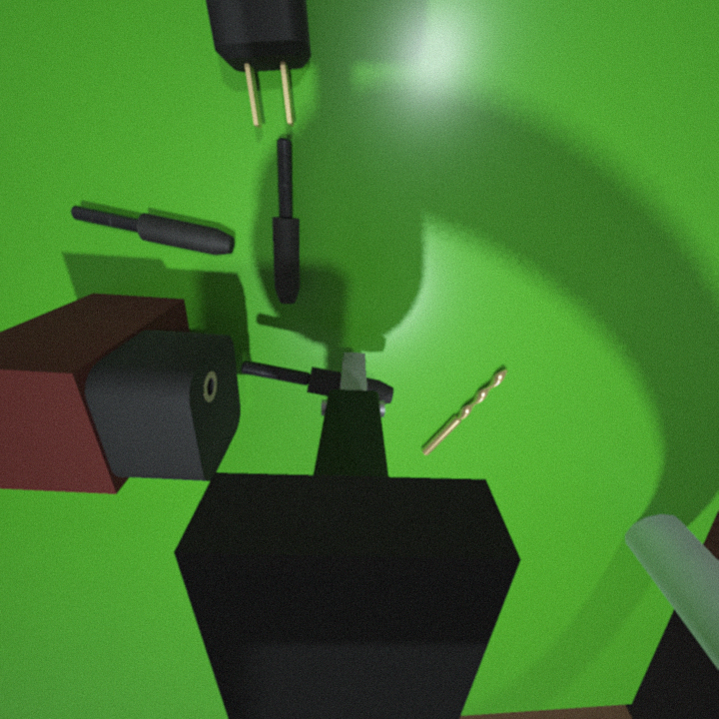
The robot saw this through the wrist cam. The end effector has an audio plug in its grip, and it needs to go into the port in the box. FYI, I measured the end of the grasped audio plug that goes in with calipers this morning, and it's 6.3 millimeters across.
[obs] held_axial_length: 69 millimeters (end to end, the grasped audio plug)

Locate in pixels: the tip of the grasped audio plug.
[242, 366]

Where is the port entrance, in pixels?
[210, 386]

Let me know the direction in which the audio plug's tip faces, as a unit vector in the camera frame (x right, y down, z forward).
[-0.97, -0.20, -0.10]

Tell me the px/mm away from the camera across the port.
1.0

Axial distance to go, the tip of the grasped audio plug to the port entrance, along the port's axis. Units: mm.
5.3 mm

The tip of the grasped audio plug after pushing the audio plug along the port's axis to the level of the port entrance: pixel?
[230, 365]

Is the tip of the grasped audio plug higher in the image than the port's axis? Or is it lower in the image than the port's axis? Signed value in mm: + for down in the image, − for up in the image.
-9.1

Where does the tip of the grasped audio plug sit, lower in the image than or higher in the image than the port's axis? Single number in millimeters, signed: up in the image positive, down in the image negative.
+9.1

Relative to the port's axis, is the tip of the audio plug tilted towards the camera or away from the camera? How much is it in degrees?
Towards, 5 degrees

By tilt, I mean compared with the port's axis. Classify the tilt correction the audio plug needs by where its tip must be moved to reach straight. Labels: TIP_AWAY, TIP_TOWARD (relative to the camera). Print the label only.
TIP_AWAY

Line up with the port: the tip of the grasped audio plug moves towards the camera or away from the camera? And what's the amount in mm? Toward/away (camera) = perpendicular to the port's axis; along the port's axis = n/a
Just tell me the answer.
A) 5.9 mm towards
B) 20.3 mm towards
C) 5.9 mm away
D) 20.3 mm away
B

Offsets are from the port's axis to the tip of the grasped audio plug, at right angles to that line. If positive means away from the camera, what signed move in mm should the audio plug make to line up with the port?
-20.3 mm

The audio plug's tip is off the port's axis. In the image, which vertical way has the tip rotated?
Up

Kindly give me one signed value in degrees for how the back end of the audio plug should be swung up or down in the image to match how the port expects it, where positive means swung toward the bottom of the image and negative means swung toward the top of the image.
-8°

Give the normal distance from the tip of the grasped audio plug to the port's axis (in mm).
22.2 mm
